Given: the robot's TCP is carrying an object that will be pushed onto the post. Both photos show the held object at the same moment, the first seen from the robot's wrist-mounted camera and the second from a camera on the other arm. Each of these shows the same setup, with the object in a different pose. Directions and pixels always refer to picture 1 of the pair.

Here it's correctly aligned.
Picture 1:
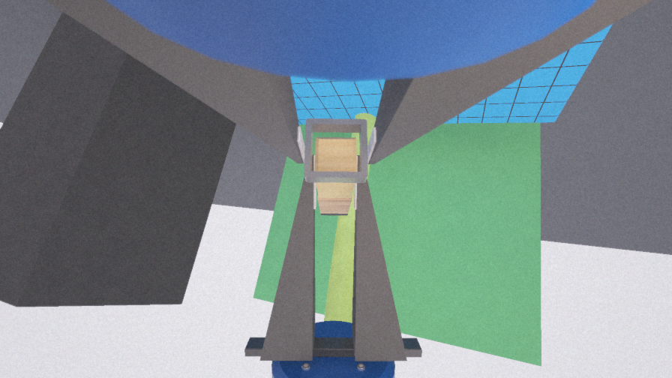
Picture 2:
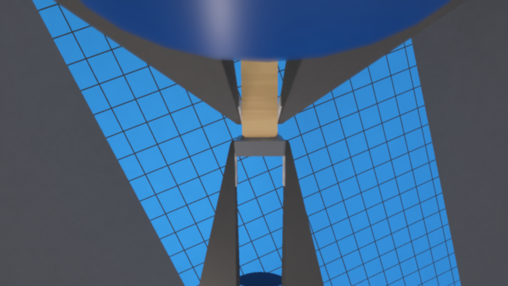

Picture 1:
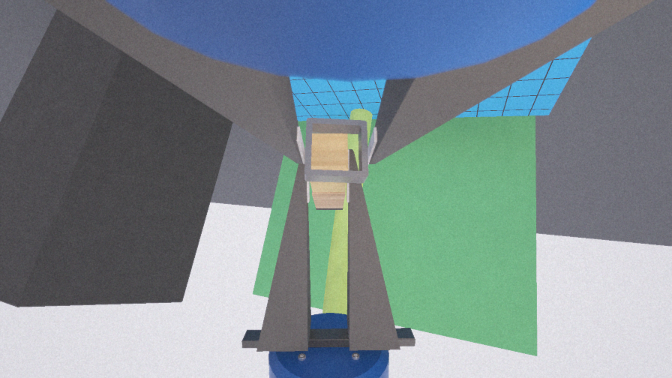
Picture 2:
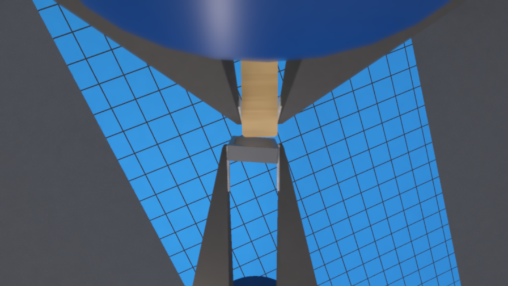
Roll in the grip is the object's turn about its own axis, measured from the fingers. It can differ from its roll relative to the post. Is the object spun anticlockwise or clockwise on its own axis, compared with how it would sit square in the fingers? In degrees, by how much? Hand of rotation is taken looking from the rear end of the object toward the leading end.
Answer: 0 degrees

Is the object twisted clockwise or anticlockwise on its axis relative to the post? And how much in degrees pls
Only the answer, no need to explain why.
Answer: Clockwise, 1 degree

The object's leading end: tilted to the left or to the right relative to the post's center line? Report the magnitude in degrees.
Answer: Left, 5 degrees

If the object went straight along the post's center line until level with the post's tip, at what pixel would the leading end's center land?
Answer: (335, 156)

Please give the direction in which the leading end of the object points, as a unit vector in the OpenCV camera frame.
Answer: [-0.09, 0.30, 0.95]

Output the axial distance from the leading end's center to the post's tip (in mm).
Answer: 3.6 mm

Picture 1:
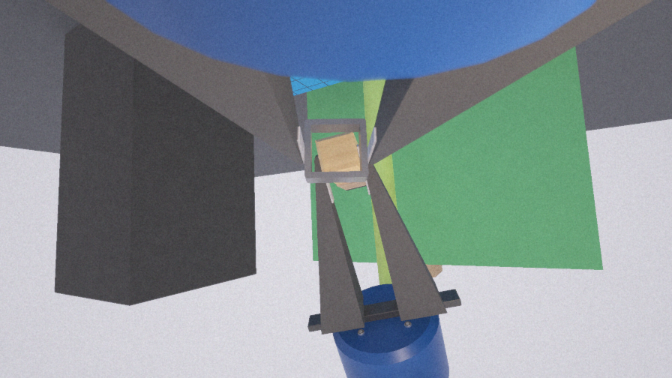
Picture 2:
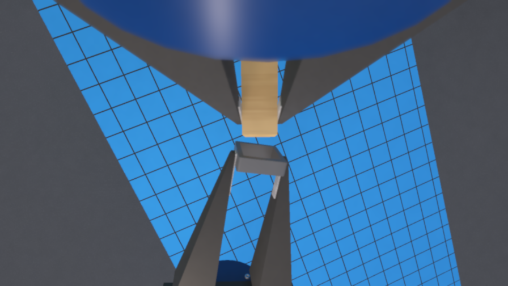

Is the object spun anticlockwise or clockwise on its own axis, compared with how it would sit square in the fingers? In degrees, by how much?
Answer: Anticlockwise, 2 degrees

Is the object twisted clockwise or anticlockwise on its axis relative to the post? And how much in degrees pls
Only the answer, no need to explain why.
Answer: Clockwise, 11 degrees

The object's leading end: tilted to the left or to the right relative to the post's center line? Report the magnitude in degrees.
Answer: Left, 9 degrees

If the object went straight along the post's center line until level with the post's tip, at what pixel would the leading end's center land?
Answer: (338, 157)

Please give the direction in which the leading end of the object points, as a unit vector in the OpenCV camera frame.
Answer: [-0.01, 0.25, 0.97]

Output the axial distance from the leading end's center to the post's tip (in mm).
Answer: 11.0 mm

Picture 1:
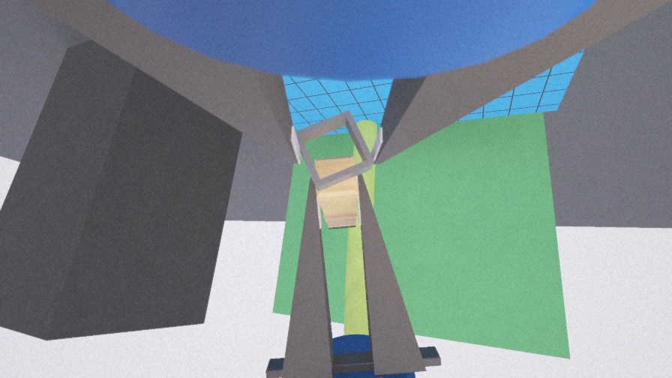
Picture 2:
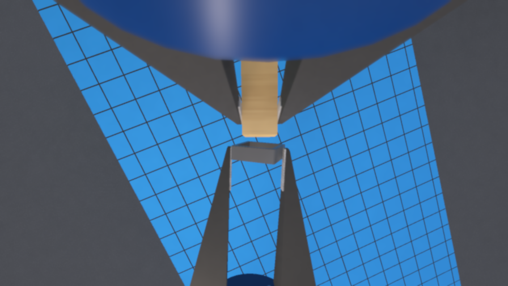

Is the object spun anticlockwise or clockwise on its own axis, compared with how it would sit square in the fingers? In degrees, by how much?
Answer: Anticlockwise, 24 degrees

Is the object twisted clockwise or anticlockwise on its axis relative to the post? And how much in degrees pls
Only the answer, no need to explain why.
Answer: Anticlockwise, 19 degrees

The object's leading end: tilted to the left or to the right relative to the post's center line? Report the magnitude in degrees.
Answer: Left, 3 degrees

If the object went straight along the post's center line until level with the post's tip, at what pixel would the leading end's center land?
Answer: (334, 159)

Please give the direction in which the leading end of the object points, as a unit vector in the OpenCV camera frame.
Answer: [-0.01, 0.25, 0.97]

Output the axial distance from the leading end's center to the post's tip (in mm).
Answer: 8.4 mm
